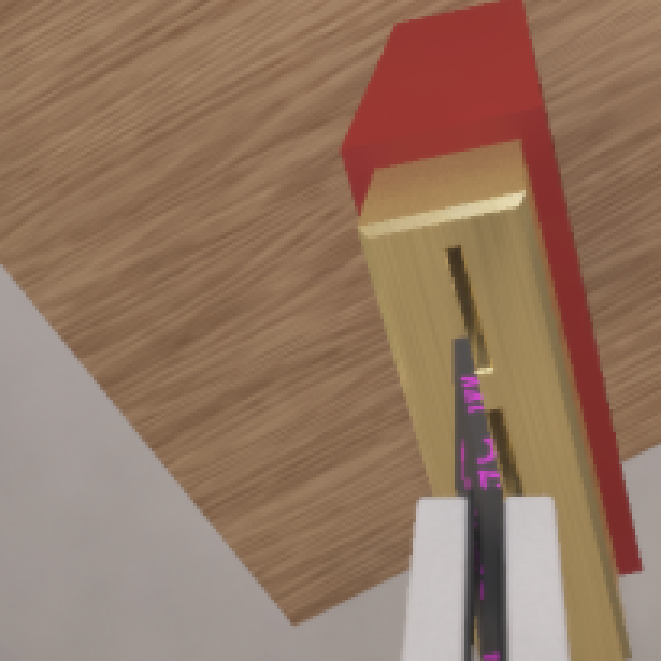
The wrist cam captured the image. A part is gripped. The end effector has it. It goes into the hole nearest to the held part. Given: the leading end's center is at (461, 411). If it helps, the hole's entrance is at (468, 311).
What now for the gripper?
Tilt the part's rear end 8 deg left, pivoting on its leading end. Roll it 13 deg counterclockwise, as seen from its rear end. Shift the part 1.6 mm to the far side. Then slide it straight in.
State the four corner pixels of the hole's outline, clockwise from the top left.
(444, 250), (460, 247), (490, 369), (476, 372)
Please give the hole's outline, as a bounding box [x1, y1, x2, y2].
[444, 247, 490, 372]
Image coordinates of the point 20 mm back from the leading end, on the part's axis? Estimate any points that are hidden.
(478, 505)
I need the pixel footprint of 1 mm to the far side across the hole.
5.1
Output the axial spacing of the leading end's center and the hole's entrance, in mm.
31.3 mm
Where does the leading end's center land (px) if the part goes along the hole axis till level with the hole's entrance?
(465, 303)
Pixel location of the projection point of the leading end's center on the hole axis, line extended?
(464, 421)
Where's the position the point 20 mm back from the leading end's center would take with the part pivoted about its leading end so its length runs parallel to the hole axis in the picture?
(456, 510)
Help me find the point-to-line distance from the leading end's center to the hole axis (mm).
1.6 mm
